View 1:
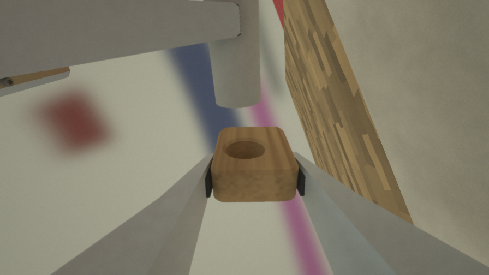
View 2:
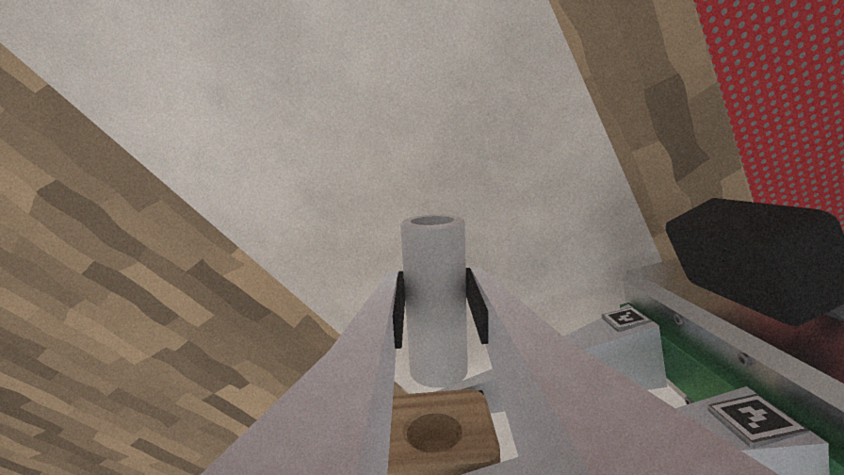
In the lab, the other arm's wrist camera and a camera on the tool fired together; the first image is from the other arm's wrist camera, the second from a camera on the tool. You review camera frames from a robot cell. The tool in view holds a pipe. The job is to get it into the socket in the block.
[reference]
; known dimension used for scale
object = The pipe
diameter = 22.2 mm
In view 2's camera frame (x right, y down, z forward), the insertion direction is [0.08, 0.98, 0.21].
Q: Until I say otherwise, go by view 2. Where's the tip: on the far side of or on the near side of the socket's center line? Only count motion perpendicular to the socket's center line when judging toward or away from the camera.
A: Near side
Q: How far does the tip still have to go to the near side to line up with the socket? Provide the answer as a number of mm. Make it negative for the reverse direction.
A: -2.9
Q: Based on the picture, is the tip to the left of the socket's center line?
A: No
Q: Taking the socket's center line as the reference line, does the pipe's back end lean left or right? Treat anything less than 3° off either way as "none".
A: none
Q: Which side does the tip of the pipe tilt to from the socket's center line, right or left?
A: Left
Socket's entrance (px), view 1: (245, 147)
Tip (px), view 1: (238, 100)
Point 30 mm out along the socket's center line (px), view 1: (244, 94)
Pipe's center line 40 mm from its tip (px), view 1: (231, 6)
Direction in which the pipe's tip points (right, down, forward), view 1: [0.06, 0.89, 0.46]
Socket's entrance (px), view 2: (434, 428)
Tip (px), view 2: (438, 369)
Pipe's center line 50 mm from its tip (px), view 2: (433, 243)
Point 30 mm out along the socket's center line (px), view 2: (428, 361)
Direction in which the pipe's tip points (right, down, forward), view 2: [0.05, 0.97, 0.25]
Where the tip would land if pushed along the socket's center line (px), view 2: (443, 432)
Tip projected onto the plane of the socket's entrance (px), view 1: (240, 150)
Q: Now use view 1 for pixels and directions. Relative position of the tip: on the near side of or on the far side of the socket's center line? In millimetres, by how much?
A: Near side, 3.6 mm
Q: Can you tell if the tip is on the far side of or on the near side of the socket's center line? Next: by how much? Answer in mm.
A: Near side, 3.6 mm
